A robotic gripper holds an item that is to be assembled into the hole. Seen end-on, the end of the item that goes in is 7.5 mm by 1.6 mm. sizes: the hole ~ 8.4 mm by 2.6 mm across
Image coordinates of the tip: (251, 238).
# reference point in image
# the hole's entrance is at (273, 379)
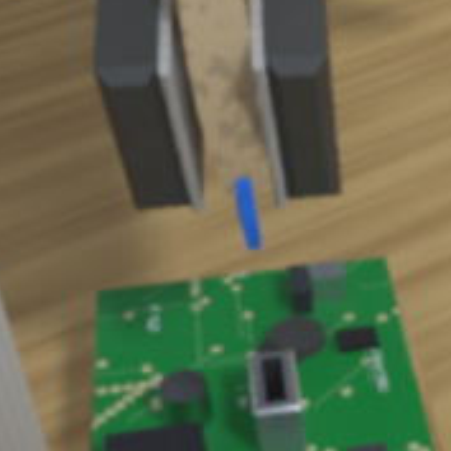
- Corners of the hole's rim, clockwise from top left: (260, 359), (281, 356), (287, 400), (265, 403)
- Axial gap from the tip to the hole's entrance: 20.9 mm
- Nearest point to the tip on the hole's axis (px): (250, 232)
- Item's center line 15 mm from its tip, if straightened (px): (232, 114)
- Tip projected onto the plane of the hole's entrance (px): (274, 385)

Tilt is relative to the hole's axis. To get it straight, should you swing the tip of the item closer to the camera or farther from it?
farther

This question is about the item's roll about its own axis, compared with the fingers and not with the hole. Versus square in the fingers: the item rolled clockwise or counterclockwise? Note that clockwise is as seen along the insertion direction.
Counterclockwise

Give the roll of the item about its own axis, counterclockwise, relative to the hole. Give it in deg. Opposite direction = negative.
4

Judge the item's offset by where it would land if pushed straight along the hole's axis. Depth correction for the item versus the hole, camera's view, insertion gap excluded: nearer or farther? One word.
farther

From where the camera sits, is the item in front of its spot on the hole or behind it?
in front
